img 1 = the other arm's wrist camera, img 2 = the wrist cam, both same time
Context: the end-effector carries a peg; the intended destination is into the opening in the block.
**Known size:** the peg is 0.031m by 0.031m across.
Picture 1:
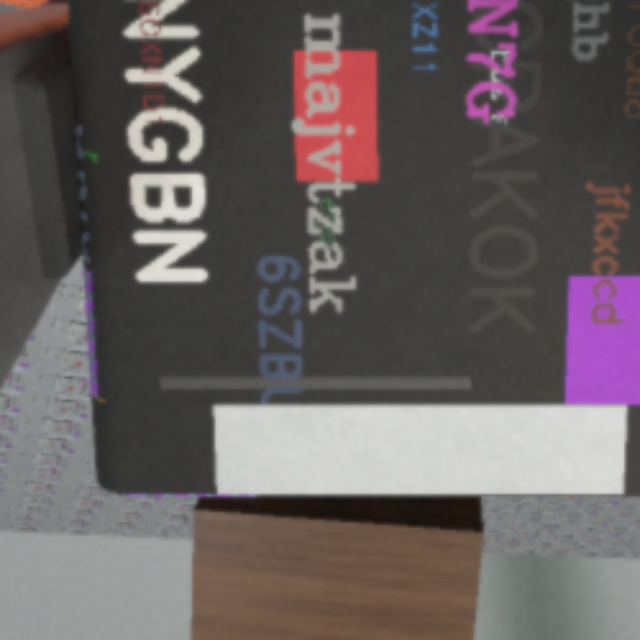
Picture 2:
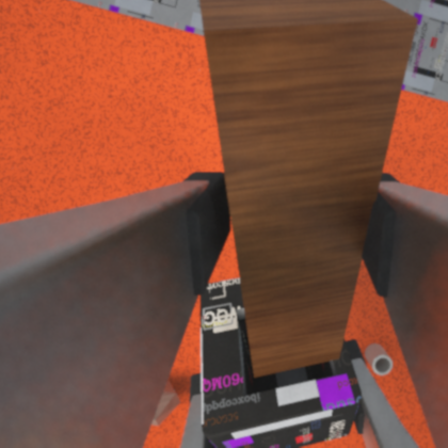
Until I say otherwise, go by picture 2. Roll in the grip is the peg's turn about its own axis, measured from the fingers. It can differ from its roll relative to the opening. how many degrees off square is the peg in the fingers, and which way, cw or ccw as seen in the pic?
13° ccw
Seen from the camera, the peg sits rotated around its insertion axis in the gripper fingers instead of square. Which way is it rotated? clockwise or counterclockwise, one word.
counterclockwise
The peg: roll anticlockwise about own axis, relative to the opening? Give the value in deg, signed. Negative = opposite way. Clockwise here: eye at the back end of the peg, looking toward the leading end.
1
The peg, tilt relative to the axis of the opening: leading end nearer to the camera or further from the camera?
nearer
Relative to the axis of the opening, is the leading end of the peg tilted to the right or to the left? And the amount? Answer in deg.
4° left
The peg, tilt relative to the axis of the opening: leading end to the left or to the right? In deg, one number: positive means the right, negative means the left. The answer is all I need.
-4
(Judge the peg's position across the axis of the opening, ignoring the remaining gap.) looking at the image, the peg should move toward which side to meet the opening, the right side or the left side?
the left side
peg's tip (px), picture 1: (352, 429)
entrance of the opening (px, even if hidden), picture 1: (374, 346)
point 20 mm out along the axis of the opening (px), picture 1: (375, 494)
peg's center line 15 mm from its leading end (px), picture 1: (345, 534)
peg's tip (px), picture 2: (288, 328)
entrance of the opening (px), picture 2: (282, 339)
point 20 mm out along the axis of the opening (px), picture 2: (279, 316)
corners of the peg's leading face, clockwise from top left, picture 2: (243, 301), (315, 287), (339, 358), (254, 377)
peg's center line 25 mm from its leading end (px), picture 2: (288, 290)
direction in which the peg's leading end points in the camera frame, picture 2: [0.00, 0.74, 0.67]
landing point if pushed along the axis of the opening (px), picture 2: (289, 339)
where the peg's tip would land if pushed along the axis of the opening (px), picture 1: (351, 349)
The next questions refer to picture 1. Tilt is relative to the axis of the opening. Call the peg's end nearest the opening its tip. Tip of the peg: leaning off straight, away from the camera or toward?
Toward
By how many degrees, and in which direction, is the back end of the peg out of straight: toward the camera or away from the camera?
3°, away from the camera
